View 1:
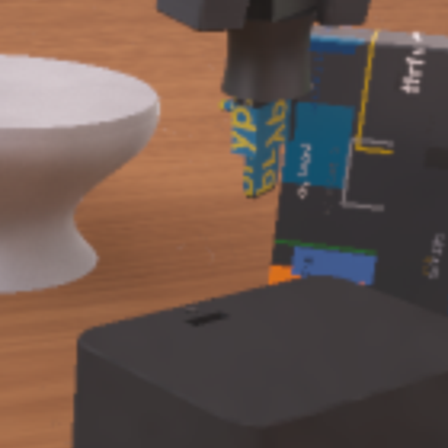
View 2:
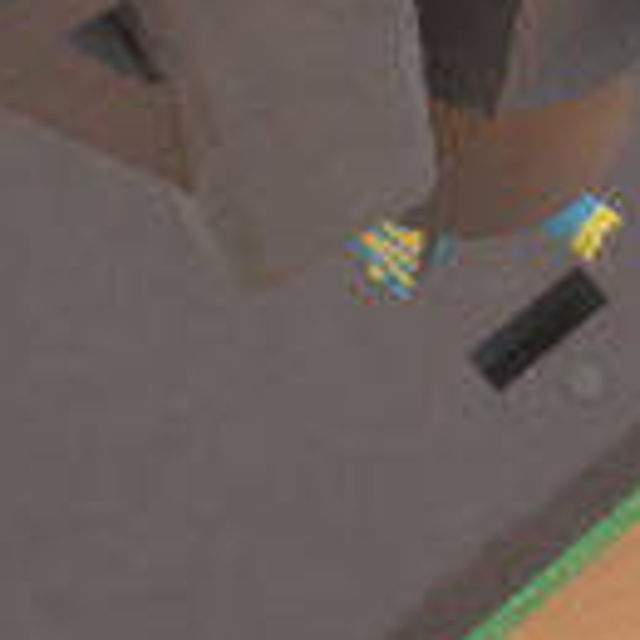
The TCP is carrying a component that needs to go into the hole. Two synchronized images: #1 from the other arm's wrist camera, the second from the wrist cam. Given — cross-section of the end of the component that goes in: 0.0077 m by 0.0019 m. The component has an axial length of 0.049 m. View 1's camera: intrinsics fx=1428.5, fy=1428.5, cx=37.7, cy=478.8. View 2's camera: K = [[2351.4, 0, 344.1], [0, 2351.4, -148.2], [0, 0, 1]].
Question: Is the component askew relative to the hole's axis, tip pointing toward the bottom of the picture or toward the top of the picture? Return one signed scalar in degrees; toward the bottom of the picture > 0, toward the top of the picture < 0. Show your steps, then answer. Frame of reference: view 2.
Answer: Tip at (430, 243)
20 mm back along its center line: (472, 63)
If it were straight, that would be at (440, 104)
The difference has a component of 41.9 px toward the top of the picture
At about 21.83 px/mm, that's 41.9 / 21.83 = 1.9 mm
Its back end leans asin(1.9 / 20) = 5° that way, so its tip points toward the bottom of the picture
=> +5
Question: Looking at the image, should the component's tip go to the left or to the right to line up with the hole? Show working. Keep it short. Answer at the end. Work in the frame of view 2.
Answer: Tip at (430, 243), hole at (539, 327)
Gap along the axis ≈ 22.2 mm
Pushed straight in, it lands at (422, 355)
Its miss has a component of 117.0 px to the left
Scale that way ≈ 16.96 px/mm
Offset = 117.0 / 16.96 = 6.9 mm
=> right
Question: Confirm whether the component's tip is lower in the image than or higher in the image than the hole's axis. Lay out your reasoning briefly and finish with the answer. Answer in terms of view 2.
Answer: Tip at (430, 243), hole at (539, 327)
Gap along the axis ≈ 22.2 mm
Pushed straight in, it lands at (422, 355)
Its miss has a component of 27.3 px toward the bottom of the picture
Scale that way ≈ 16.75 px/mm
Offset = 27.3 / 16.75 = 1.6 mm
=> lower
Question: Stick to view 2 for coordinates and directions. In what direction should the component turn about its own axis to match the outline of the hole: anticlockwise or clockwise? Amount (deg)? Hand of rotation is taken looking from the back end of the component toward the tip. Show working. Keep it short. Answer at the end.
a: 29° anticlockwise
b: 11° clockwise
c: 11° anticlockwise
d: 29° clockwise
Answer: Across its tip, its midline runs from (419, 234) to (441, 252)
Matched to the hole, that would run from (421, 232) to (439, 253)
So it's rolled about 11° anticlockwise
=> b
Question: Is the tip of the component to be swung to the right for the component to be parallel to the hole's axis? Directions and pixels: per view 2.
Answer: yes
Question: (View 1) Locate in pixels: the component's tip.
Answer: (260, 193)
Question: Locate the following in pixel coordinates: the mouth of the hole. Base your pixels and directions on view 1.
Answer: (207, 318)
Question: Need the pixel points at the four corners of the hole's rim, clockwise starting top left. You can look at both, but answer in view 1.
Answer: (183, 321), (220, 311), (232, 316), (194, 326)
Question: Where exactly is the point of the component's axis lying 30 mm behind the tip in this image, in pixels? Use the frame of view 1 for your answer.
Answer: (270, 11)
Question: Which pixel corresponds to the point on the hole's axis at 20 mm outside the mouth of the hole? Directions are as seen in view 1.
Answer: (219, 206)
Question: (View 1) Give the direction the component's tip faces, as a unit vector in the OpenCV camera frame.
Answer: [0.03, 0.84, 0.54]
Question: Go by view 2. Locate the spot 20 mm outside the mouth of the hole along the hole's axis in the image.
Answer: (563, 224)
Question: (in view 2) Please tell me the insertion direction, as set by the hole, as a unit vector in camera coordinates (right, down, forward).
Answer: [0.01, 0.45, 0.89]
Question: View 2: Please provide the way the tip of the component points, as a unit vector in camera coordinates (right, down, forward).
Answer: [-0.06, 0.53, 0.85]
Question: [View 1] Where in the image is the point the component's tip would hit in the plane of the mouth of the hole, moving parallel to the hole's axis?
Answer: (246, 317)
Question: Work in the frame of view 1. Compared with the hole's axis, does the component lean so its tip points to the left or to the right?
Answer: right
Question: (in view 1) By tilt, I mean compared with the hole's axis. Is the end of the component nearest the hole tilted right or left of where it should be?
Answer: right
